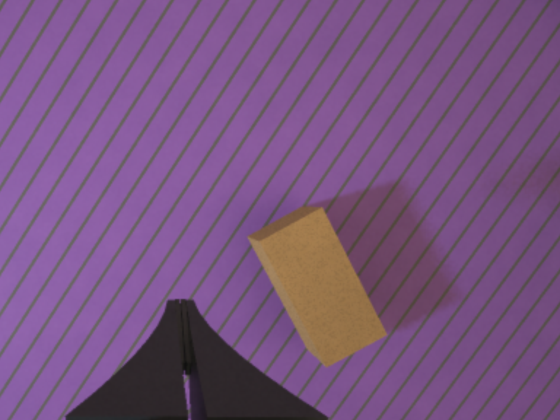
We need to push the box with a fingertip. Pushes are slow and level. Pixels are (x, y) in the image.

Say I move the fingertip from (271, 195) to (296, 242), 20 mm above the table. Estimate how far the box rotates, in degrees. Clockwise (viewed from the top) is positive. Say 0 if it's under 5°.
0
